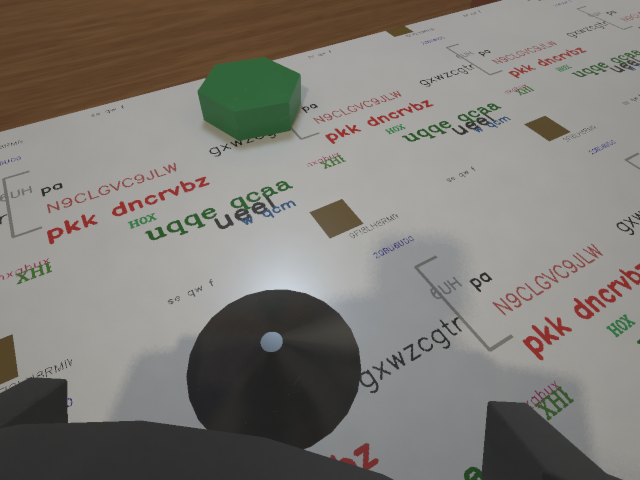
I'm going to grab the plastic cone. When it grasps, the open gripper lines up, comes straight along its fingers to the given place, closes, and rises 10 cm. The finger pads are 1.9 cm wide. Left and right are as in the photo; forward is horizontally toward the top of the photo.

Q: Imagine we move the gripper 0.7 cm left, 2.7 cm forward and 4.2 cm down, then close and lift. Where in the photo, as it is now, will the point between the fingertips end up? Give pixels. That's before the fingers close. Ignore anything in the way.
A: [267, 383]

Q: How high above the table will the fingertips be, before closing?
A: 1.2 cm

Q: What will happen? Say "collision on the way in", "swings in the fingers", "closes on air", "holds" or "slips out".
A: slips out

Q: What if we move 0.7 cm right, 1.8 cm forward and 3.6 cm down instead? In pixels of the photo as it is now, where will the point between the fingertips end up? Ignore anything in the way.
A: [307, 404]

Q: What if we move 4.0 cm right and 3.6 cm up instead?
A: [498, 369]

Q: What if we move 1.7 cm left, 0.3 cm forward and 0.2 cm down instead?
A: [204, 419]

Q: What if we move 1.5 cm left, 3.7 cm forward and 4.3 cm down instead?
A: [247, 355]

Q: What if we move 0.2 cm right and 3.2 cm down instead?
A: [286, 461]

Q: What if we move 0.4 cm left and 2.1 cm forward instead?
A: [264, 346]
